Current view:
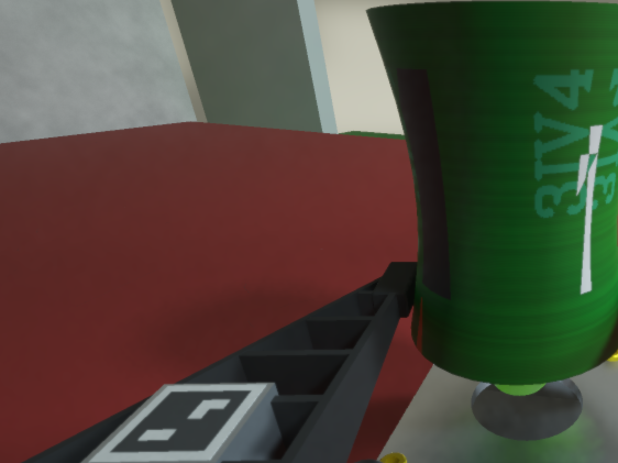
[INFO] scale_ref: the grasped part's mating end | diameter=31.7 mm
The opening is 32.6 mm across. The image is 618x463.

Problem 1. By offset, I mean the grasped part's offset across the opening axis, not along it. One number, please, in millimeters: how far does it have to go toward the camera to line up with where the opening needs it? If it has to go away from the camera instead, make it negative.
+4.2 mm
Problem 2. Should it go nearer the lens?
Yes
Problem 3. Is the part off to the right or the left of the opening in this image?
The left
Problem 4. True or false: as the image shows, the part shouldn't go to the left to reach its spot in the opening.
True
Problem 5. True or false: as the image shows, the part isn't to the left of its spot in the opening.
False
